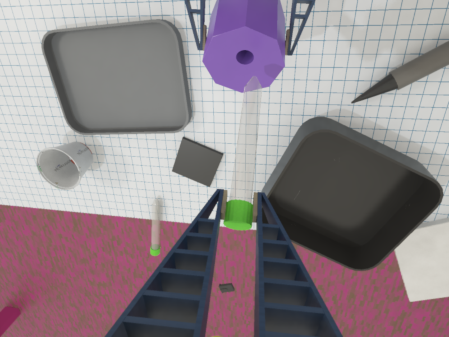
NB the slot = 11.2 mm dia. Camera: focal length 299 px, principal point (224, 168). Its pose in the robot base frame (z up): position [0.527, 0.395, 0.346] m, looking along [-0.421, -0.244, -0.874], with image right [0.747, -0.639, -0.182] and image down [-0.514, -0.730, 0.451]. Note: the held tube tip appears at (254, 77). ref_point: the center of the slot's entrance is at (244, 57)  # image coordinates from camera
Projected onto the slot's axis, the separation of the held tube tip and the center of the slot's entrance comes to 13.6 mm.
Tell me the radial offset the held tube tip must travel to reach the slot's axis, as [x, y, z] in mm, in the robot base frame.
[-3.2, 6.4, 2.3]

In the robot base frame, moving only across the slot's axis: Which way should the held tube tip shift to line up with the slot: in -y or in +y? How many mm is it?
+y, 6.4 mm

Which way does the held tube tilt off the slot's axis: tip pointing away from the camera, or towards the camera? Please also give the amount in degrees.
0°

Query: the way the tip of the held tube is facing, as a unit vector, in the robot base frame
[0.34, 0.43, -0.83]

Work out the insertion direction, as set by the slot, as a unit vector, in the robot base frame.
[0.32, 0.46, -0.83]

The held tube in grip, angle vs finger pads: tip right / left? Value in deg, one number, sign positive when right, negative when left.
2

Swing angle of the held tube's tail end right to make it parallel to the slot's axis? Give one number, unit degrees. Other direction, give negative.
2

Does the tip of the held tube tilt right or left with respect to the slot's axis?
Right

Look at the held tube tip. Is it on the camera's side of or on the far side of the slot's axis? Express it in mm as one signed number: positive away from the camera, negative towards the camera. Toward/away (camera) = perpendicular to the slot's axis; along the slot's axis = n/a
3.0

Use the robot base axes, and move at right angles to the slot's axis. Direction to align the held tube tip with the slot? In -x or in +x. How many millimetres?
-x, 3.2 mm

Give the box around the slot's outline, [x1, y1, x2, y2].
[236, 50, 253, 64]

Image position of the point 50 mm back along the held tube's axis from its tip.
(246, 145)

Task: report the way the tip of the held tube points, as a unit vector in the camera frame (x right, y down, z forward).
[0.13, -0.87, 0.48]

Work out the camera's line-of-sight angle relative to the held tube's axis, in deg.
44°

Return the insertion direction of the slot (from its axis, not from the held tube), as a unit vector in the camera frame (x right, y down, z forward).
[0.10, -0.87, 0.48]

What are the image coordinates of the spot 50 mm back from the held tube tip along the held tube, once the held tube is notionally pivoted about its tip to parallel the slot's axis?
(250, 146)

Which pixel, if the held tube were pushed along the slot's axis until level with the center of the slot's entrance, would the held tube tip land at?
(255, 61)
